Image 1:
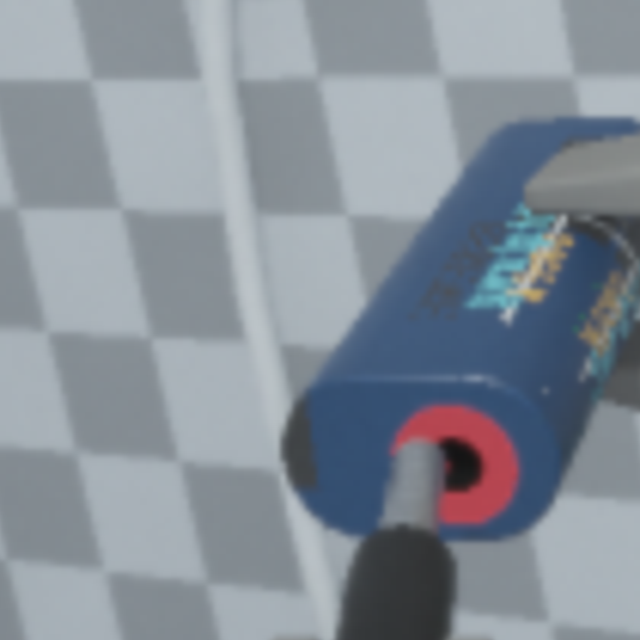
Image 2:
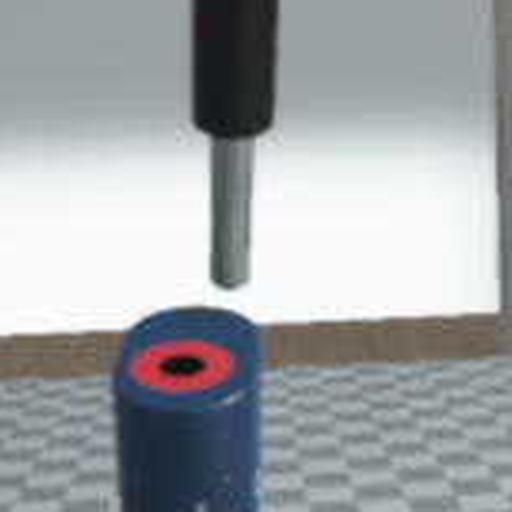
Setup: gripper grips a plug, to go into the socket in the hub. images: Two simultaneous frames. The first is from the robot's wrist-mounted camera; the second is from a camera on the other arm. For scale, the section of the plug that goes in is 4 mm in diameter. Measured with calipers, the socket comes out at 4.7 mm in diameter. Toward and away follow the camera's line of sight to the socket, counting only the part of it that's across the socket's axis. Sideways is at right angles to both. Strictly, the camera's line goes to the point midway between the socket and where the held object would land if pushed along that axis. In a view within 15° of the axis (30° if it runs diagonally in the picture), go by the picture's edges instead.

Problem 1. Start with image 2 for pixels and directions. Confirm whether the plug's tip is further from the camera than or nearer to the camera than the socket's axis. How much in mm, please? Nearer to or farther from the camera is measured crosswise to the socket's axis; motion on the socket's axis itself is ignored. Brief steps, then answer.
Image 2: tip at (229, 283), socket at (182, 366)
Image 1: tip at (420, 462), socket at (455, 465)
Let g be the gap along the axis, d the offset away from image 2's camera, and s the offset to the right in image 2
s ≈ 4.8 mm
In image 2 it looks 7.6 mm out along the axis: 0.88 g + 0.47 d - 0.01 s = 7.6
In image 1 it looks -2.3 mm across the axis (right is positive): -0.78 d - 0.62 s = -2.3
Solving: g = 9.2 mm, d = -0.9 mm
Answer: Nearer, 0.9 mm

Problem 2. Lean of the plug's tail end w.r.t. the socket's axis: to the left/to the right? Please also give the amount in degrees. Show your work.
Tip at (229, 283)
20 mm back along its center line: (233, 98)
If it were straight, that would be at (224, 78)
The difference has a component of 7.1 px to the right
At about 11.46 px/mm, that's 7.1 / 11.46 = 0.6 mm
Its tail end leans asin(0.6 / 20) = 2° that way, so its tip points to the left
Answer: Right, 2°

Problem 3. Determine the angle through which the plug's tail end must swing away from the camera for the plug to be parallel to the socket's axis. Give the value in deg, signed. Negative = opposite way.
13

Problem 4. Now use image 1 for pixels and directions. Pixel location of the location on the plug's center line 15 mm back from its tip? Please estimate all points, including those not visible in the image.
(406, 555)

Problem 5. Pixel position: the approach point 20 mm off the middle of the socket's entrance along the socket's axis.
(379, 603)

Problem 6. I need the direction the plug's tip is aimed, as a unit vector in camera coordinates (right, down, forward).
[-0.02, -0.16, 0.99]

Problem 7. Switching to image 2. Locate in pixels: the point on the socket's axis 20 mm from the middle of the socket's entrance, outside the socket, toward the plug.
(174, 172)

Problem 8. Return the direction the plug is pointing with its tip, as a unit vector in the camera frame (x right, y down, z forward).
[-0.05, 0.83, 0.56]

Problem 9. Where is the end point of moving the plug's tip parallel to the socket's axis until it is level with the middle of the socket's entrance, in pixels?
(231, 368)

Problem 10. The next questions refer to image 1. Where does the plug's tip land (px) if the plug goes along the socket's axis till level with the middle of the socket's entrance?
(452, 406)

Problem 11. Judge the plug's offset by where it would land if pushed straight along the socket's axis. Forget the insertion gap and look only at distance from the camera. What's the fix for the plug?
Move it away from the camera.
